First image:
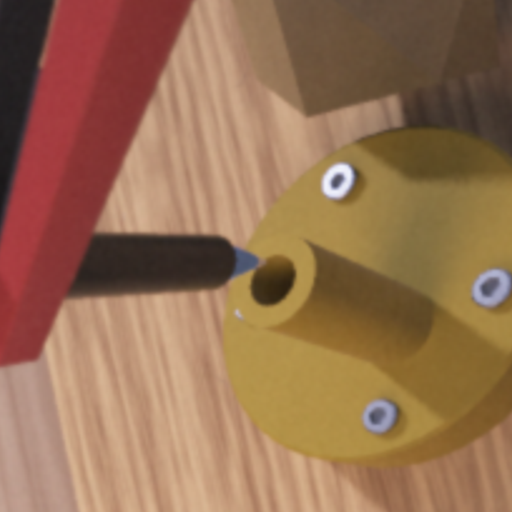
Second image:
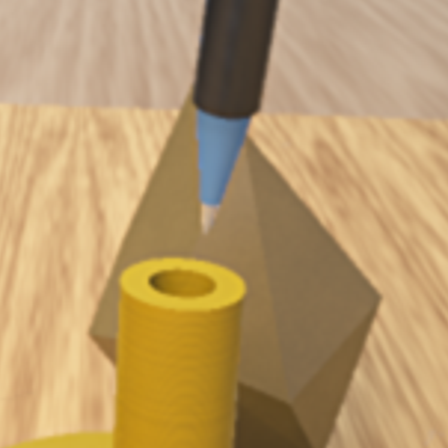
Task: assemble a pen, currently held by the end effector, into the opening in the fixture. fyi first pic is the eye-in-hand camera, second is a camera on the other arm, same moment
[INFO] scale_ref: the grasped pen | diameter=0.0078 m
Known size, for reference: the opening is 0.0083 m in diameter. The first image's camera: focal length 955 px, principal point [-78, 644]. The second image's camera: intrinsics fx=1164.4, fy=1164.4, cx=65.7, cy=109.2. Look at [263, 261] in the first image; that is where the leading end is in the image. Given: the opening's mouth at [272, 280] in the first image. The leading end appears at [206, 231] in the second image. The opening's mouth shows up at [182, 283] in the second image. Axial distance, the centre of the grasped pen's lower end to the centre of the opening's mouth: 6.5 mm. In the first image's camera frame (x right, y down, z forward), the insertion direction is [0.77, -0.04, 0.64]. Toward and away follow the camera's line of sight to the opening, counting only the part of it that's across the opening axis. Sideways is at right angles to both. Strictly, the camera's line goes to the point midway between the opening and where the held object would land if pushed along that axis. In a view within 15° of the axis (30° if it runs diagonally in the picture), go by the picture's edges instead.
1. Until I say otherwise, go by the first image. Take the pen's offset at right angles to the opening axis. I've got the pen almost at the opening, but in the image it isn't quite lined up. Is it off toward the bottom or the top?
top
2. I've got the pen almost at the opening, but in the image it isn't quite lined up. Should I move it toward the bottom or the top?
bottom
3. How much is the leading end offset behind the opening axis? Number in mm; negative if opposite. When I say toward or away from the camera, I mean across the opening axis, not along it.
-1.3
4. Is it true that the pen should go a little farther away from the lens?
Yes
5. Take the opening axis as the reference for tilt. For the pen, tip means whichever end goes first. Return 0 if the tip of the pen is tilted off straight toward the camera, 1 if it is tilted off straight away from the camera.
1
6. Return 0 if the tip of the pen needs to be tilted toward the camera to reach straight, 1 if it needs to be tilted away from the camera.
0
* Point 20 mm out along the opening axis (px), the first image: [202, 254]
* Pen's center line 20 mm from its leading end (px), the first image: [205, 263]
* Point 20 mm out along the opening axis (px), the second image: [192, 123]
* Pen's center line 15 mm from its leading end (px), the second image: [222, 124]
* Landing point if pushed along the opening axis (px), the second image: [202, 282]
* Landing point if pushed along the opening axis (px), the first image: [285, 270]
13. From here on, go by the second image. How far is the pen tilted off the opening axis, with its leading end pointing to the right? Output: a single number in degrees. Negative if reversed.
-4
